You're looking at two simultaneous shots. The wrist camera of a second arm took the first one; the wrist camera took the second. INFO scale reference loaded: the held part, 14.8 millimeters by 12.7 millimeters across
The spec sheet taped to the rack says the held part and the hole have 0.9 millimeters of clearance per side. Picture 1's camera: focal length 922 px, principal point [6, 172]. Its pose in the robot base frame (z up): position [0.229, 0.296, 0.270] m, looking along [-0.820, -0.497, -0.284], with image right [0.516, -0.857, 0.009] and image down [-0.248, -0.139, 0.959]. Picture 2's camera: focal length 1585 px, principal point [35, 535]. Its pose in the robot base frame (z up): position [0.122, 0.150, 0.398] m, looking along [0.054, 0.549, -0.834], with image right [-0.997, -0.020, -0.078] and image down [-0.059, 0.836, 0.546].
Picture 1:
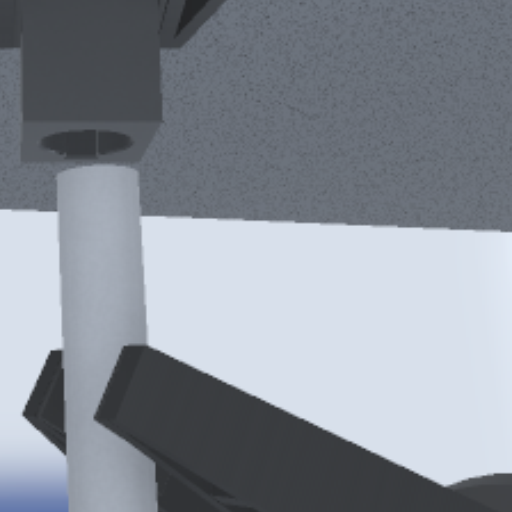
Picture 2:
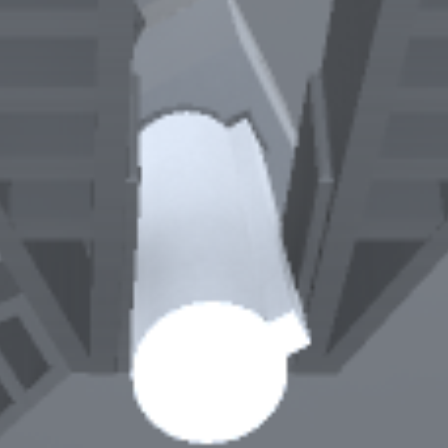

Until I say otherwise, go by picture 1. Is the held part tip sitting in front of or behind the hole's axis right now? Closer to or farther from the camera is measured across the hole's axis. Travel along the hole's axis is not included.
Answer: behind
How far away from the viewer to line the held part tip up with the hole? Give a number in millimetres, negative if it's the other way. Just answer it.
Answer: -1.1
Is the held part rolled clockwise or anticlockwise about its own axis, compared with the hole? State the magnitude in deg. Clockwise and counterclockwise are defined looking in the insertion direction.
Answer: 1° anticlockwise
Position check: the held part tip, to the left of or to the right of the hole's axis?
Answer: right
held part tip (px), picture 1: [97, 175]
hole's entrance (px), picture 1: [85, 143]
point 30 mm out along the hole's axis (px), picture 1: [89, 336]
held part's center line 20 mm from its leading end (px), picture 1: [103, 302]
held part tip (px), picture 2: [184, 169]
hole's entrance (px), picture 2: [182, 172]
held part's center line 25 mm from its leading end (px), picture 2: [194, 253]
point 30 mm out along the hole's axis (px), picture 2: [197, 277]
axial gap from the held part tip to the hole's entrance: 4.9 mm
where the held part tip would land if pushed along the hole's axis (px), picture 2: [182, 154]
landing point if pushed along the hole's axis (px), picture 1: [96, 145]
